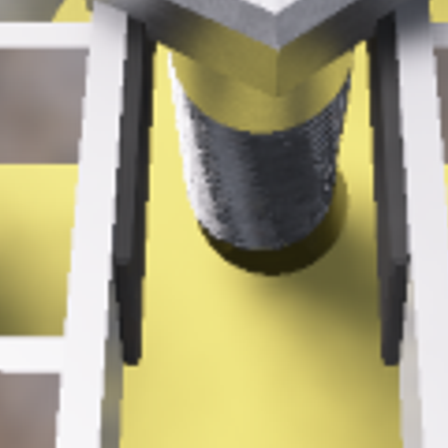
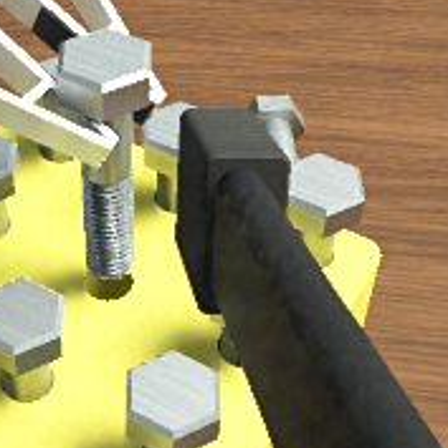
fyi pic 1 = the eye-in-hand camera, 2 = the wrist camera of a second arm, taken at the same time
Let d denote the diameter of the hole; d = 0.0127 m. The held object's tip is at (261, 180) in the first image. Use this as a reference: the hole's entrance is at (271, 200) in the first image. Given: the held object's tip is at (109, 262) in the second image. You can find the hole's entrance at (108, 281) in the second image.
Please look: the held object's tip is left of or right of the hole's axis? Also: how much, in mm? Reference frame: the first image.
0.8 mm left
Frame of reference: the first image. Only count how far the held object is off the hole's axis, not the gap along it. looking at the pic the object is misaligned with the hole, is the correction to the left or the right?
to the right
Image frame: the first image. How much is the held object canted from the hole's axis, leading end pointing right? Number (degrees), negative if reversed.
0.0
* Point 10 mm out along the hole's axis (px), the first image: (272, 168)
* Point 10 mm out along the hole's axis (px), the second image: (107, 255)
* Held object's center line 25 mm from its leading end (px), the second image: (107, 191)
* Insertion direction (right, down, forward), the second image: [0.06, 0.70, 0.72]
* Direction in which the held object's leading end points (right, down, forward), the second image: [0.06, 0.70, 0.72]
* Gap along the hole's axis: 6.5 mm
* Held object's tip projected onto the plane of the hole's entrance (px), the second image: (110, 279)
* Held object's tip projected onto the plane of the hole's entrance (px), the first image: (261, 200)
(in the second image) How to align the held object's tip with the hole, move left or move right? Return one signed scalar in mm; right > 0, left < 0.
-0.5
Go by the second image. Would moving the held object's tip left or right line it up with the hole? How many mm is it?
0.5 mm left
